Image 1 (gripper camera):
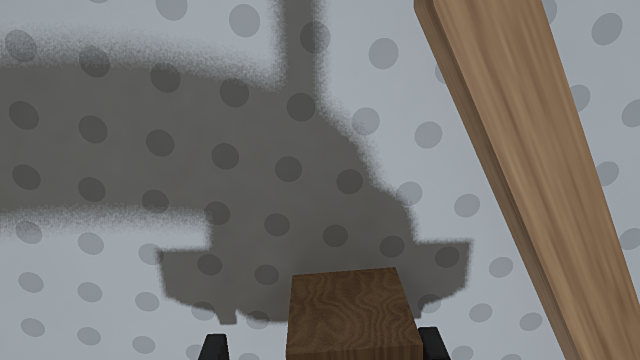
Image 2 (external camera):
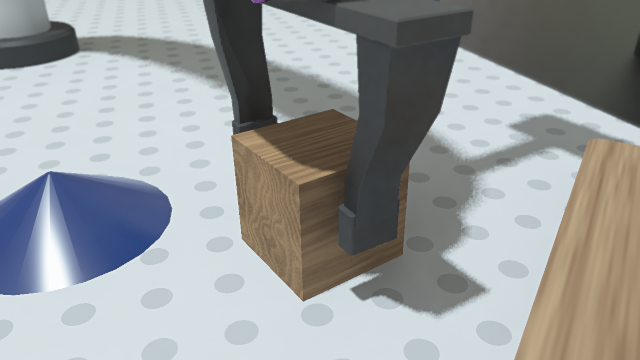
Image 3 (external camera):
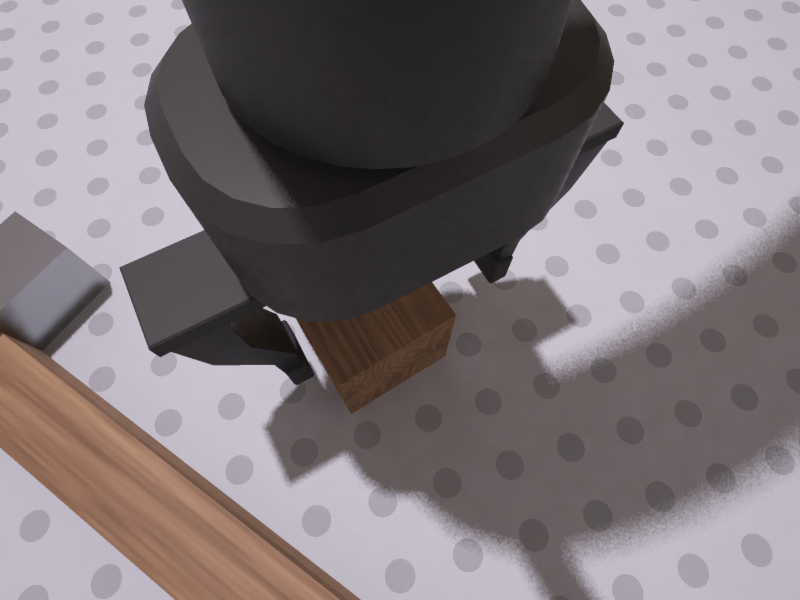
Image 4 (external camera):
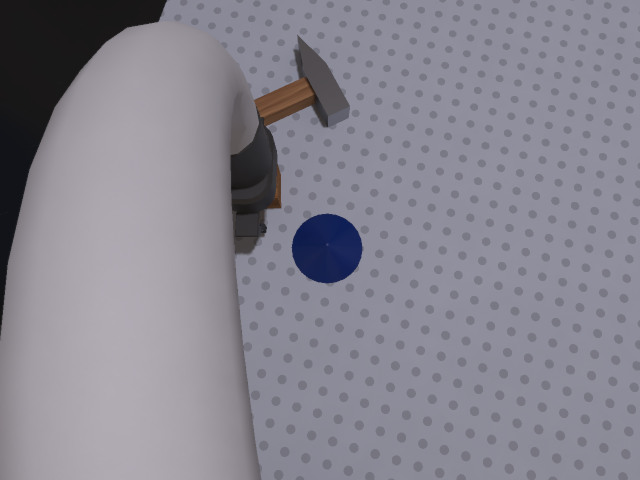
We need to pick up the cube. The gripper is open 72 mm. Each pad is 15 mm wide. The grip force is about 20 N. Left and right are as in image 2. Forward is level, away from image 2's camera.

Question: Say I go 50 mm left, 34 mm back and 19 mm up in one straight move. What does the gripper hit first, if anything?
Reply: Nothing
